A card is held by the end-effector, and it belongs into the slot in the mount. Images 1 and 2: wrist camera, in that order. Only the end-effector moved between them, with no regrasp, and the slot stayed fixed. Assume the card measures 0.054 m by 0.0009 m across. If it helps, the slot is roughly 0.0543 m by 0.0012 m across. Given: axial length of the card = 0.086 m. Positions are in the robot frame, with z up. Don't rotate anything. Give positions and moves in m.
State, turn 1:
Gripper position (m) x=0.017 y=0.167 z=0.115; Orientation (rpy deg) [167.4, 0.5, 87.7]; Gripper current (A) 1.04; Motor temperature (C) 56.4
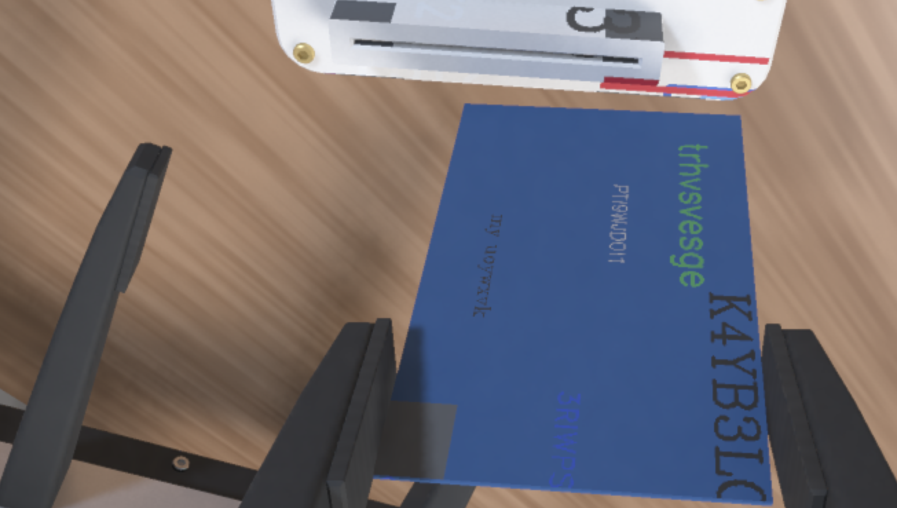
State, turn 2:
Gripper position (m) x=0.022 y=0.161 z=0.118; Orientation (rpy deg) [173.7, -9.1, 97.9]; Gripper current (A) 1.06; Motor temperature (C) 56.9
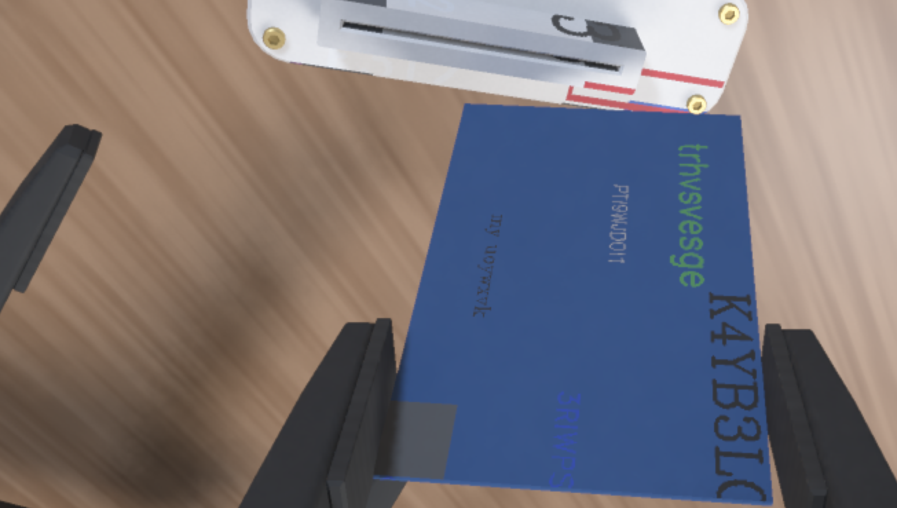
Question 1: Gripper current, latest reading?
1.06 A
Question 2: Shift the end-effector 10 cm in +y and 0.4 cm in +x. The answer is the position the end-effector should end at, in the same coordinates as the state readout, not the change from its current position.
x=0.026 y=0.261 z=0.118
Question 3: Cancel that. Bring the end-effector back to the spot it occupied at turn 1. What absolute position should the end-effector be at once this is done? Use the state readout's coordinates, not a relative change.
x=0.017 y=0.167 z=0.115
